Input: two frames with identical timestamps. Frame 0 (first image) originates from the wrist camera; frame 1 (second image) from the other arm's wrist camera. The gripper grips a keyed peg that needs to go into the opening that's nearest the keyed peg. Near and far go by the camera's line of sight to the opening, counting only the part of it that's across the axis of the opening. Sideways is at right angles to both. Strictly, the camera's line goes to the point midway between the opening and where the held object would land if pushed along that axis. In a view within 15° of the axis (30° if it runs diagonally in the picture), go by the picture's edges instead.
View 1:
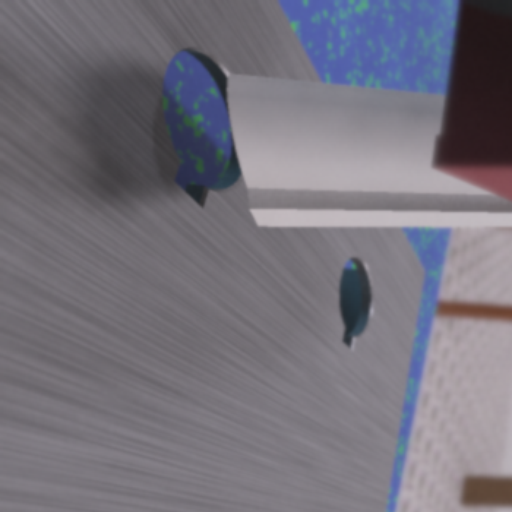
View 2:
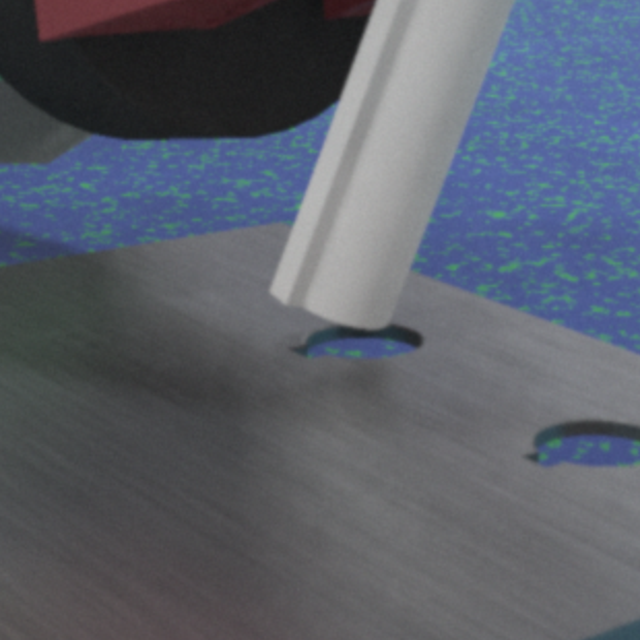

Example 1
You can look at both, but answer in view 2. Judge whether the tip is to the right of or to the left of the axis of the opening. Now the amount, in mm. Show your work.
Tip at (335, 303), opening at (363, 339)
Gap along the axis ≈ 5.0 mm
Pushed straight in, it lands at (335, 341)
Its miss has a component of 27.9 px to the left
Scale that way ≈ 7.97 px/mm
Offset = 27.9 / 7.97 = 3.5 mm
So: left, 3.5 mm

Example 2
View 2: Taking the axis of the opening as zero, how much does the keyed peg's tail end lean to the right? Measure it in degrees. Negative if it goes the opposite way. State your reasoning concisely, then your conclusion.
Tip at (335, 303)
30 mm back along its center line: (420, 81)
If it were straight, that would be at (336, 64)
The difference has a component of 84.1 px to the right
At about 8.33 px/mm, that's 84.1 / 8.33 = 10.1 mm
Its tail end leans asin(10.1 / 30) = 20° that way, so its tip points to the left
So: +20

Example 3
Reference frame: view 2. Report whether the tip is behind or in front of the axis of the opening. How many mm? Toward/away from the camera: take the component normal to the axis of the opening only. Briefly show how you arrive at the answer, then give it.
View 2: tip at (335, 303), opening at (363, 339)
View 1: tip at (247, 144), opening at (212, 123)
Let g be the gap along the axis, d the offset away from view 2's camera, and s the offset to the right in view 2
s ≈ -3.5 mm
In view 2 it looks 4.5 mm out along the axis: 0.95 g + 0.3 d = 4.5
In view 1 it looks 1.8 mm across the axis (down is positive): -0.96 d - 0.29 s = 1.8
Solving: g = 5.0 mm, d = -0.8 mm
So: in front, 0.8 mm

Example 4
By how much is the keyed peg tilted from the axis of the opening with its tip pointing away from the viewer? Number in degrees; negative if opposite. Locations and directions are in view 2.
+2

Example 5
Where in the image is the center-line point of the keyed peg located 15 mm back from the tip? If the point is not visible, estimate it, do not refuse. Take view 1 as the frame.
(395, 152)

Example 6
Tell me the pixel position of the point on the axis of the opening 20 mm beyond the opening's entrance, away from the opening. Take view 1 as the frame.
(396, 145)

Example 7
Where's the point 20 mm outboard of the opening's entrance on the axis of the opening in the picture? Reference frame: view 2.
(364, 185)

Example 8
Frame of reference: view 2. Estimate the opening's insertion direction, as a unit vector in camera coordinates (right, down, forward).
[-0.03, 0.96, 0.28]

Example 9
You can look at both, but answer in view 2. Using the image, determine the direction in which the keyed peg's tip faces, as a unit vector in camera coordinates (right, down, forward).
[-0.37, 0.89, 0.26]

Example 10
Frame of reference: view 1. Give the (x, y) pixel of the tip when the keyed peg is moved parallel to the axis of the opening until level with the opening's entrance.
(197, 138)

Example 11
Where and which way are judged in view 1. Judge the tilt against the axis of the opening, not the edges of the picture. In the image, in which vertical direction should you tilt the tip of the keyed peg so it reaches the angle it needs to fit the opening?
Up

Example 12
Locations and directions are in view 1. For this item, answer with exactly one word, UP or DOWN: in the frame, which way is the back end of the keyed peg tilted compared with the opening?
UP
